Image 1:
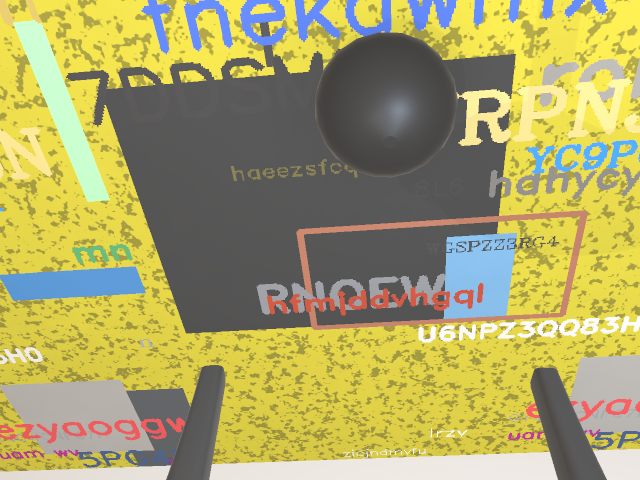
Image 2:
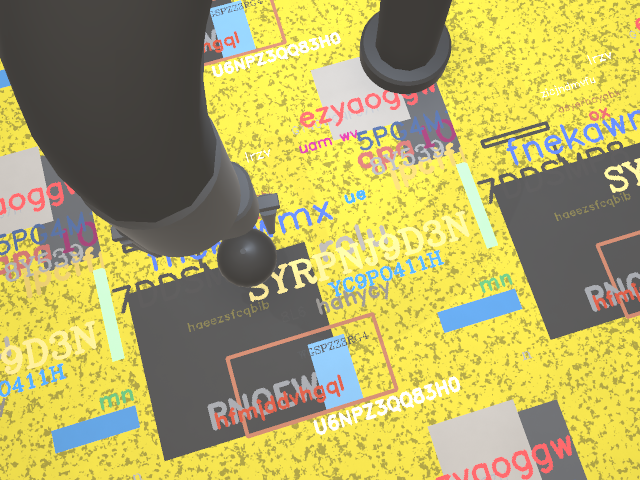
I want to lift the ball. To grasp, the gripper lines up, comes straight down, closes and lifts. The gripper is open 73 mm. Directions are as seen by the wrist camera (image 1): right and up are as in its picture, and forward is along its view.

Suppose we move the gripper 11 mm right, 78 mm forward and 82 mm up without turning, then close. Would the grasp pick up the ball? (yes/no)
yes

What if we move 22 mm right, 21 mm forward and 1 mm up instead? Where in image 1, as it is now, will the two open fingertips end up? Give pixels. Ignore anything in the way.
[315, 354] and [585, 356]

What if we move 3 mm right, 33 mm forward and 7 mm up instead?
[252, 324] and [503, 325]

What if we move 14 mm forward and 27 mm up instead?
[233, 258] and [513, 259]

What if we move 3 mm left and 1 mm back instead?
[213, 373] and [522, 376]

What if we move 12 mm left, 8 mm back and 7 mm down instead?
[165, 412] and [489, 415]

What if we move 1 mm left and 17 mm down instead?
[220, 444] and [527, 448]
